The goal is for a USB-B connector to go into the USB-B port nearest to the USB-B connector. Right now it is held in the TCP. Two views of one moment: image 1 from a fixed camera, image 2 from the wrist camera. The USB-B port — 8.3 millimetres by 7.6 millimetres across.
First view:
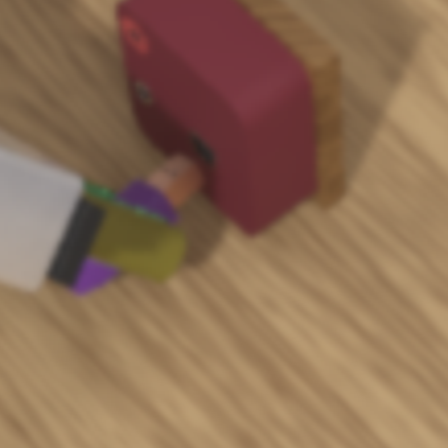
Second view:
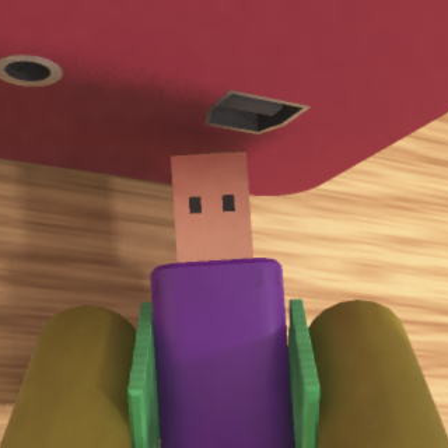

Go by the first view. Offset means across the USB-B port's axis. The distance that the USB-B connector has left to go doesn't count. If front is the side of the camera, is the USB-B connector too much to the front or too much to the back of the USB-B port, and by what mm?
Too much to the back, 6.8 mm.
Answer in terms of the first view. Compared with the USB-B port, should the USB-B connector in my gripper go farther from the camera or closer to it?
It should go closer to the camera.
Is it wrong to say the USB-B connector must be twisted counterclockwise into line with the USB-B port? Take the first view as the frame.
Yes
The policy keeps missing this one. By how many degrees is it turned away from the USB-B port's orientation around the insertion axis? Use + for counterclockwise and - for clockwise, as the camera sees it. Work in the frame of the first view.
27°
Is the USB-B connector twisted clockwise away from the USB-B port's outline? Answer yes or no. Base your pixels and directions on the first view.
No
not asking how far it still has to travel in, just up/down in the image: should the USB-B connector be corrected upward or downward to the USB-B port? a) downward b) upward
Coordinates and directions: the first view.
b
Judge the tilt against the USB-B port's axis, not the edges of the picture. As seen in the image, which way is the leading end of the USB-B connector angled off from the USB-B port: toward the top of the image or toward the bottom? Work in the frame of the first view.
top
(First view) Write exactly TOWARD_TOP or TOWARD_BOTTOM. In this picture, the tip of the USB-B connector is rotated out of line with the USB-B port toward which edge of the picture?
TOWARD_TOP
